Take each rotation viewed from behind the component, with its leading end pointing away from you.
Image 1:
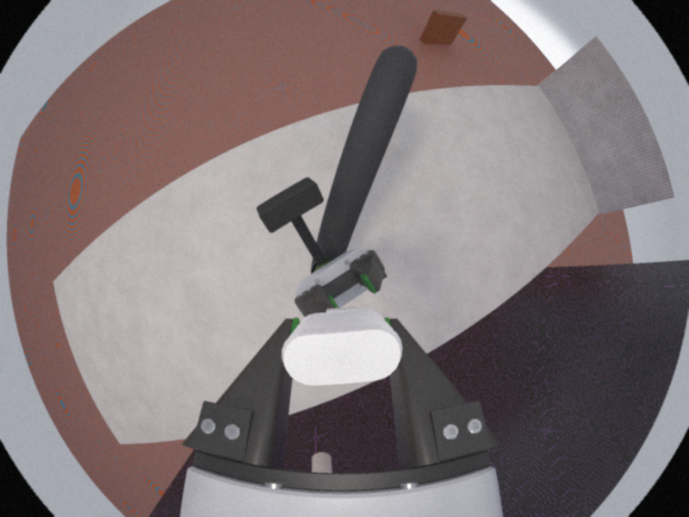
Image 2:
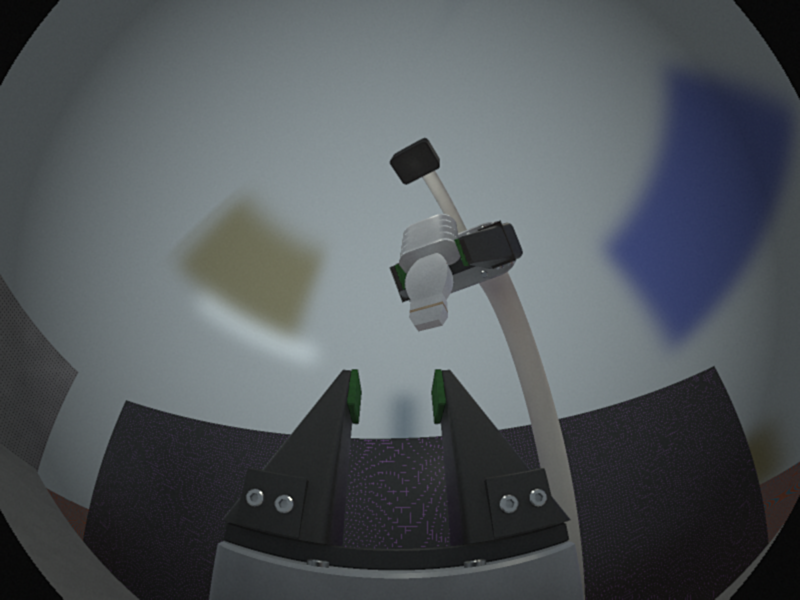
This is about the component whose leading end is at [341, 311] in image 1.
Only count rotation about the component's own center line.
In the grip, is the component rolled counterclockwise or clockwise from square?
counterclockwise
